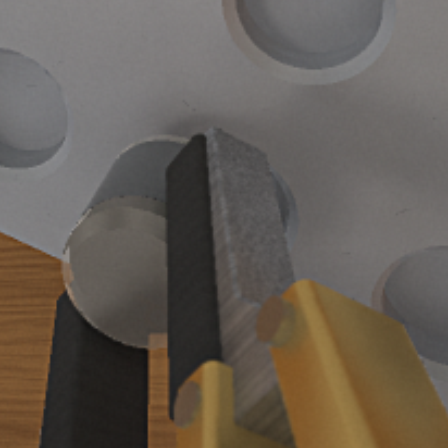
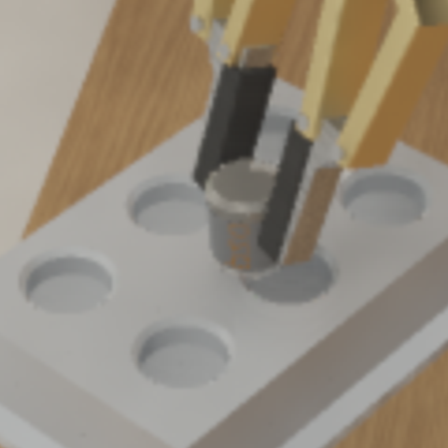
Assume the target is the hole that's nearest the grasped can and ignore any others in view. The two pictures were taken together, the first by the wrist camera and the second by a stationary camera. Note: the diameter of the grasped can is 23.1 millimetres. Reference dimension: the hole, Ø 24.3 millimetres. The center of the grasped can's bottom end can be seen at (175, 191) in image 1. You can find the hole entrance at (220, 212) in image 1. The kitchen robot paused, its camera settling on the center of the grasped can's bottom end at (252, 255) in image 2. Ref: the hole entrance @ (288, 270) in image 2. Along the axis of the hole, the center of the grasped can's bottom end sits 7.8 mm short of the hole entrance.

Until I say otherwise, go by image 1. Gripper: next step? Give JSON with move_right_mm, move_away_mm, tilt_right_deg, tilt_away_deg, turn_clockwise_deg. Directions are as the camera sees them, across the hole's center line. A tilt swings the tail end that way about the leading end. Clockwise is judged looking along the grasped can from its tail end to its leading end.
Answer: {"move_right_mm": 8.4, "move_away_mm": 6.3, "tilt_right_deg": 1, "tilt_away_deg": 2, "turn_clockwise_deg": 0}
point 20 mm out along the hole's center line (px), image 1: (197, 286)
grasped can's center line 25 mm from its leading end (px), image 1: (135, 282)
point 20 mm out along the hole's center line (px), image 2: (288, 215)
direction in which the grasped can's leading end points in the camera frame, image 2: [0.07, 0.84, 0.53]
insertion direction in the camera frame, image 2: [0.03, 0.84, 0.55]
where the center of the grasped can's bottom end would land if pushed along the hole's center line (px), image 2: (252, 276)
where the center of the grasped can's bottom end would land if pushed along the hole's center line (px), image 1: (185, 166)
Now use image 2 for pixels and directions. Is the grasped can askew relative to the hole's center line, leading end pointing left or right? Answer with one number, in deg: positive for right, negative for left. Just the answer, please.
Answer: +3
